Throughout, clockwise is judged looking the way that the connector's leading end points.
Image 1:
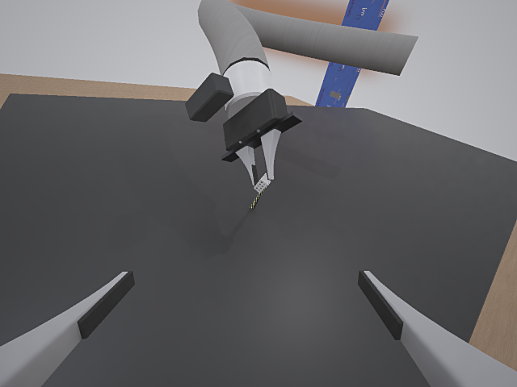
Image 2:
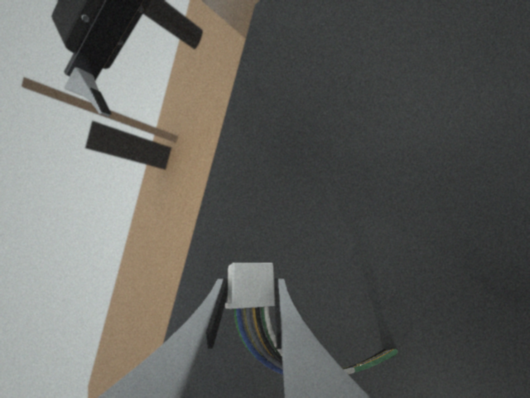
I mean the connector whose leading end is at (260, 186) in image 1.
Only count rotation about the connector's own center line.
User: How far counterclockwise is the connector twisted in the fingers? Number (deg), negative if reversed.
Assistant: -21
